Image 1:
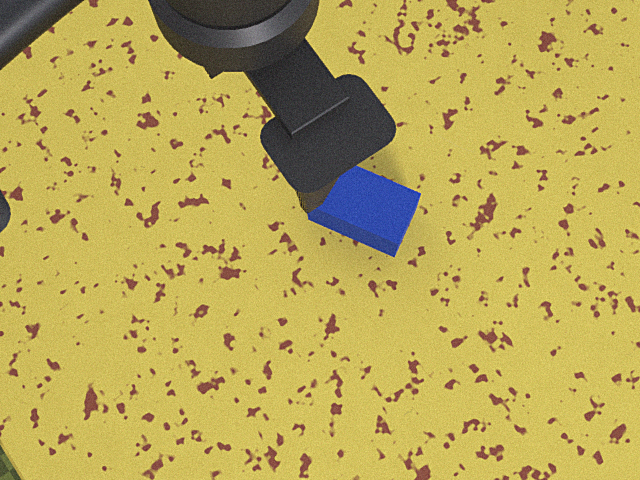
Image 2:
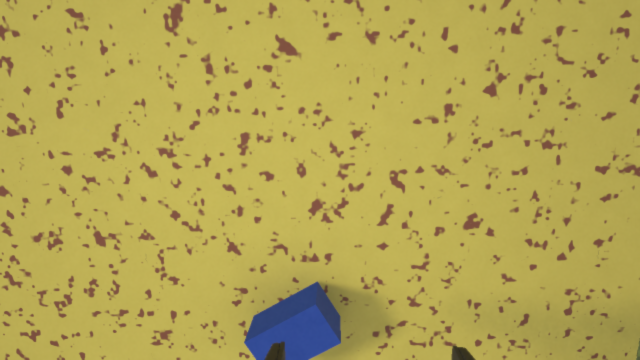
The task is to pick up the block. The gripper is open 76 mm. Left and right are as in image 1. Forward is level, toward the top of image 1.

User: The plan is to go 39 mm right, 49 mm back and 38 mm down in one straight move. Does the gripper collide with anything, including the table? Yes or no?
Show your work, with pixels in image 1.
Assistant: Path of the gripper's tip: (263, 136) to (345, 256)
Height above the table: 79 mm to 41 mm
Nothing is in the way.
Answer: No
